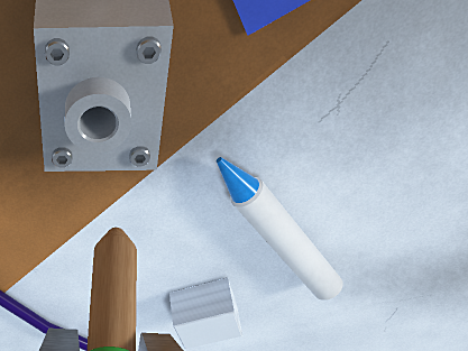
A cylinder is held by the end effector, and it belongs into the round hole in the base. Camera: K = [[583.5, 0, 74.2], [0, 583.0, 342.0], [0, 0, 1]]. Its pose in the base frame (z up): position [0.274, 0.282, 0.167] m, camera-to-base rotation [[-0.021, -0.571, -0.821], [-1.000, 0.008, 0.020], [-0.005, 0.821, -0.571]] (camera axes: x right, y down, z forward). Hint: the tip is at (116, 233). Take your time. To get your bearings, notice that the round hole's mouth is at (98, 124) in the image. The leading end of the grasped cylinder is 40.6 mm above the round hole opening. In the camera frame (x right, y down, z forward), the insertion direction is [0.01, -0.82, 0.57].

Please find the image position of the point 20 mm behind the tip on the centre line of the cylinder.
(113, 303)

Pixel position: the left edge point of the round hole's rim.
(79, 125)

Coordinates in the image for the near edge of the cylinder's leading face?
(115, 227)

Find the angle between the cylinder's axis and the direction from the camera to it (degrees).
44.2

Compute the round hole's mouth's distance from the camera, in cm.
16.4 cm

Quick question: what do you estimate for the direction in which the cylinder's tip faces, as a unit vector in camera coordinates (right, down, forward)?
[0.07, -0.82, 0.57]

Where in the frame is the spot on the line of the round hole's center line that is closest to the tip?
(101, 235)

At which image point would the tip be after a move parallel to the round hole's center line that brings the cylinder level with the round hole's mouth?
(110, 122)

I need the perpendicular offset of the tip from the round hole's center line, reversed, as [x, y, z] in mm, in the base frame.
[-0.5, 3.3, 0.0]

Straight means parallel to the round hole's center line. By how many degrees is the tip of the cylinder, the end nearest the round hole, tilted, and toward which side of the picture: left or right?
3.7° to the right

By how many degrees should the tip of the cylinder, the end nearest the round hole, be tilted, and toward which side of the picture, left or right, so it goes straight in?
3.7° to the left

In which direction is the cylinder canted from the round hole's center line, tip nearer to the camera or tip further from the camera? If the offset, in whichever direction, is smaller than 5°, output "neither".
neither

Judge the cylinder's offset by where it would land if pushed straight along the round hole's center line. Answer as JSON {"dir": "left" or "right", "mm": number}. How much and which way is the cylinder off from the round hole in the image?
{"dir": "right", "mm": 3.3}

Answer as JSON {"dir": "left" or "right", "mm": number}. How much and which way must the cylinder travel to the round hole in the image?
{"dir": "left", "mm": 3.3}

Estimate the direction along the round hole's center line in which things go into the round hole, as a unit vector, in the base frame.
[0.00, 0.00, -1.00]

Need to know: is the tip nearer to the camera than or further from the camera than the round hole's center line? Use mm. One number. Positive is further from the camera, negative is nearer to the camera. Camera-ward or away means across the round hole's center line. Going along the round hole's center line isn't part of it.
-0.3
